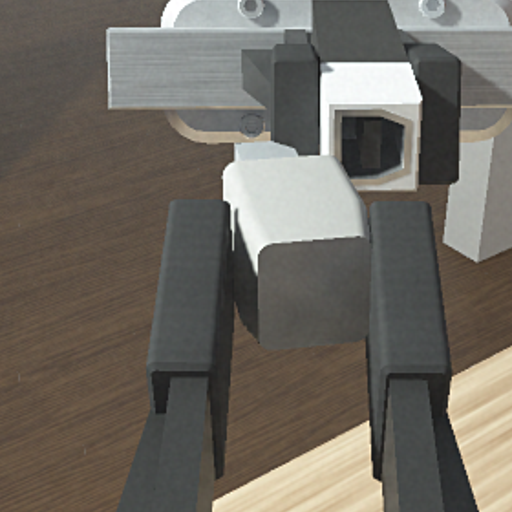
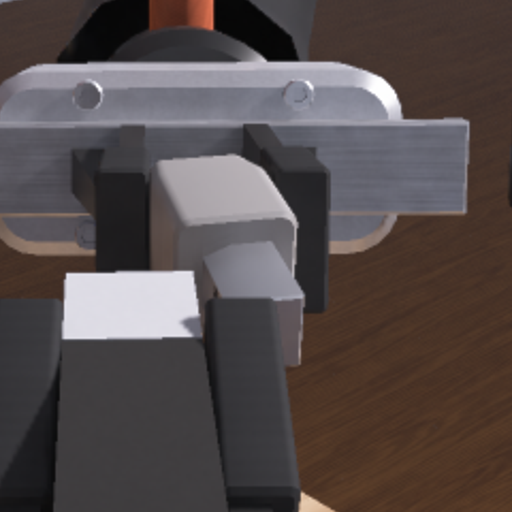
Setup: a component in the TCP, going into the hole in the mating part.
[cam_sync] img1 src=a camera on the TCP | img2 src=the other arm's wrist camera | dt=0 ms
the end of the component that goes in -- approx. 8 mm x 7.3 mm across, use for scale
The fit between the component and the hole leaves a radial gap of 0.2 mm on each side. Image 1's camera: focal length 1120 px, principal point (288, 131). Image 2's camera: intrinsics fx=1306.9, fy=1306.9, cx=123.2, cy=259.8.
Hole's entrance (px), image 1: (372, 147)
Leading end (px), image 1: (264, 171)
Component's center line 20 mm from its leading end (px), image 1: (295, 245)
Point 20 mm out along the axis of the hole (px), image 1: (389, 226)
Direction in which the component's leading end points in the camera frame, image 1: [-0.18, -0.36, 0.92]
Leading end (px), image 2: (266, 335)
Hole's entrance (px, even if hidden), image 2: (129, 329)
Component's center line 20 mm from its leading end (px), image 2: (217, 243)
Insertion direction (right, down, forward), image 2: [0.02, 0.43, -0.90]
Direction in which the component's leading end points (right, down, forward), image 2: [0.18, 0.46, -0.87]
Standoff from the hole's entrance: 2 mm
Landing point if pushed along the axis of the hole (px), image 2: (268, 345)
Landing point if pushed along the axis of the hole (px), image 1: (264, 163)

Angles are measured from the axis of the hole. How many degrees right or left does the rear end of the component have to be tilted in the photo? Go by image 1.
9° left.

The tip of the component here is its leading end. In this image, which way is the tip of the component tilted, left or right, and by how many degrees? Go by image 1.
Left, 9 degrees

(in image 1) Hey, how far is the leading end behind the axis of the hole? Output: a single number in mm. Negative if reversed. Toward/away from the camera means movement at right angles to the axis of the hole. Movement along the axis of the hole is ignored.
1

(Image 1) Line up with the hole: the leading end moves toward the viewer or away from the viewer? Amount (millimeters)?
1 mm toward

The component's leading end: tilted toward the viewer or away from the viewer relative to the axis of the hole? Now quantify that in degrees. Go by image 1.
1° away

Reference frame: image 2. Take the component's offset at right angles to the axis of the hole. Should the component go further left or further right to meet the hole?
left
